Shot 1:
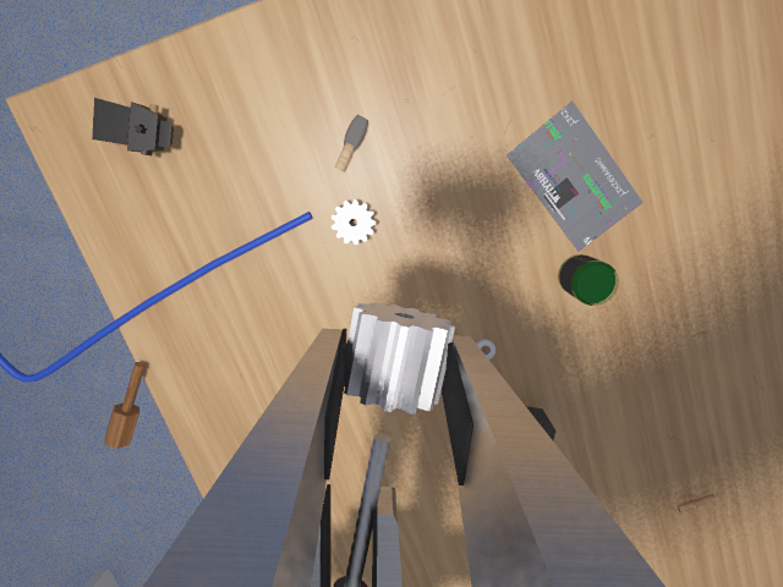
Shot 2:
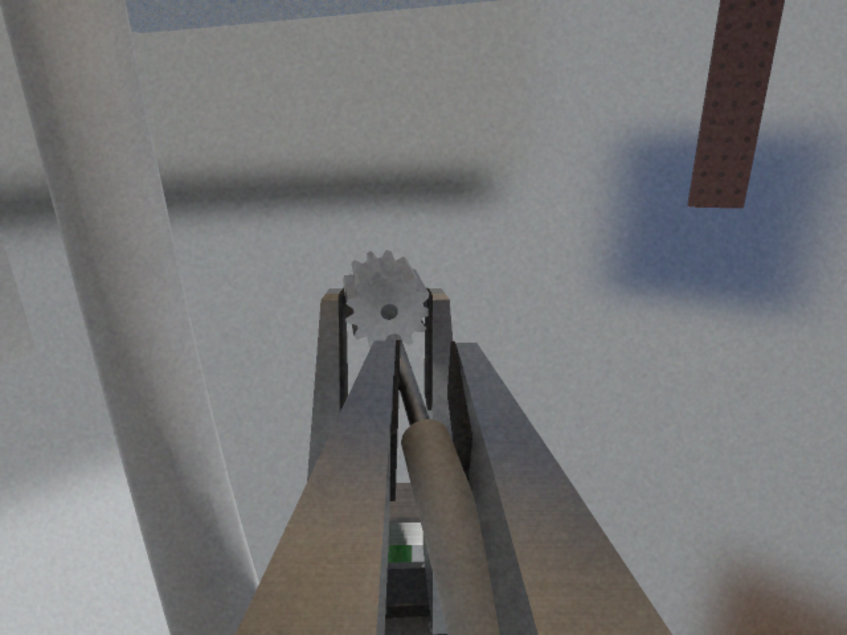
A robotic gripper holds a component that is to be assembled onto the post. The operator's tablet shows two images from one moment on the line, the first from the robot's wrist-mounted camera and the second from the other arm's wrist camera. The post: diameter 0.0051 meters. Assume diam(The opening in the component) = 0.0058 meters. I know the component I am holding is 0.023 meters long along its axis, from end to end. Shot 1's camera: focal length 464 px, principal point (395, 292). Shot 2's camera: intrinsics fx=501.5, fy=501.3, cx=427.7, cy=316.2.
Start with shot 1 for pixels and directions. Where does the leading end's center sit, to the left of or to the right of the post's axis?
Left
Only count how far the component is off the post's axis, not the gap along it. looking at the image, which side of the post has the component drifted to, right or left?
left
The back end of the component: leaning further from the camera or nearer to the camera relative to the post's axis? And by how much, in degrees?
0°
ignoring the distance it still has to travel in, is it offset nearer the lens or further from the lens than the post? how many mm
further from the lens, 4 mm
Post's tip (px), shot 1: (382, 438)
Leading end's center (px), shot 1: (389, 391)
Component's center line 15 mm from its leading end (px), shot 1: (399, 342)
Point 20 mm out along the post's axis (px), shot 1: (395, 372)
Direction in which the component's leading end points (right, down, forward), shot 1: [-0.19, 0.97, 0.15]
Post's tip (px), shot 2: (393, 340)
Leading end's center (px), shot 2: (389, 311)
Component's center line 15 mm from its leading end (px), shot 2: (383, 295)
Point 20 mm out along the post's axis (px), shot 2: (385, 315)
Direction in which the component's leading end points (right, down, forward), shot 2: [0.21, 0.41, -0.89]
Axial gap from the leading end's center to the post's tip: 12 mm
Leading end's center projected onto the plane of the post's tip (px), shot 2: (394, 327)
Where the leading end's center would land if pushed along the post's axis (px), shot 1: (381, 430)
